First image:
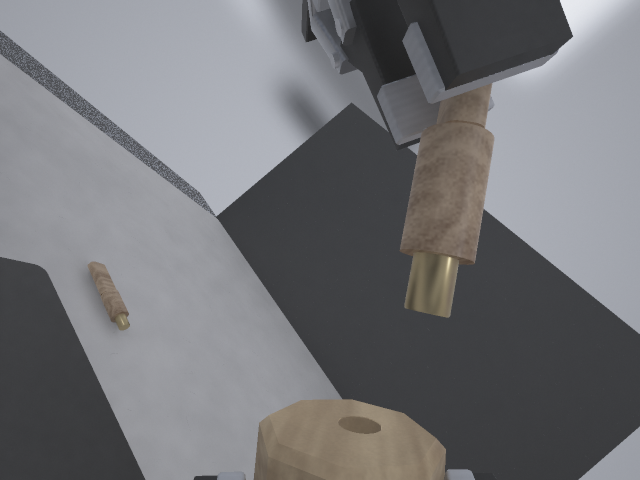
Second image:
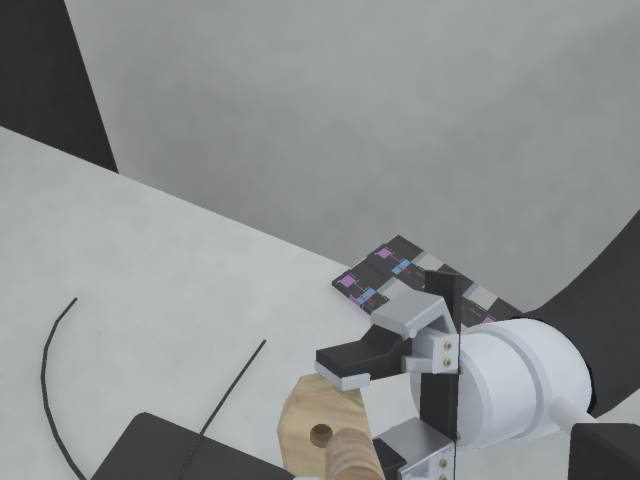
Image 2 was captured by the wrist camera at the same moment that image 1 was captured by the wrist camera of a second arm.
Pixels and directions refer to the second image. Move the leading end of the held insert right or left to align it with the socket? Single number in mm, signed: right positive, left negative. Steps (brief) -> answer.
Leading end at (347, 441), socket at (321, 436)
Gap along the axis ≈ 25.9 mm
Pushed straight in, it lands at (343, 409)
Its miss has a component of 23.5 px right
Scale that way ≈ 2.5 px/mm
Offset = 23.5 / 2.5 = 9.4 mm
Answer: -9.4
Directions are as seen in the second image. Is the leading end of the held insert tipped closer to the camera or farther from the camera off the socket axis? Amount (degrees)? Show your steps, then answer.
If it were straight, the held insert would be seen about 26° from end-on
It's seen about 19° from end-on
Its tail end leans 26 - 19 = 7° closer to the camera, so its leading end points farther from the camera
Answer: Farther, 7 degrees
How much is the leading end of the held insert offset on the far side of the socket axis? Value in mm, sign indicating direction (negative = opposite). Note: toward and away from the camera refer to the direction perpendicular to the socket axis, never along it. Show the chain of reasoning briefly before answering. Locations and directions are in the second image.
The second image: leading end at (347, 441), socket at (321, 436)
The first image: leading end at (426, 312), socket at (359, 424)
Let g be the gap along the axis, d the offset away from the second image's camera, and s the offset to the right in the second image
s ≈ 9.4 mm
In the second image it looks 1.4 mm out along the axis: 0.42 g + 0.9 d - 0.06 s = 1.4
In the first image it looks 22.1 mm out along the axis: 0.94 g - 0.09 d - 0.33 s = 22.1
Solving: g = 25.9 mm, d = -9.9 mm
Answer: -9.9
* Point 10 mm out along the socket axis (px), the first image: (362, 377)
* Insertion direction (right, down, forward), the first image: [-0.08, 0.99, -0.11]
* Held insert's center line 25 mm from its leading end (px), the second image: (353, 475)
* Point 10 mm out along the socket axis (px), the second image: (321, 449)
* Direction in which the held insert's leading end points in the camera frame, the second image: [0.02, 0.19, 0.98]
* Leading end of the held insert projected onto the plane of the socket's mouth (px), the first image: (419, 445)
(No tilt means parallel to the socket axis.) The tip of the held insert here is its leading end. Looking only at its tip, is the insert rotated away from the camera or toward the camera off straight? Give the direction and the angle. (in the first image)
Toward the camera, 2°
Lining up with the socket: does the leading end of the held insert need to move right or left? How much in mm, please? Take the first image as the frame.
Left, 12.4 mm
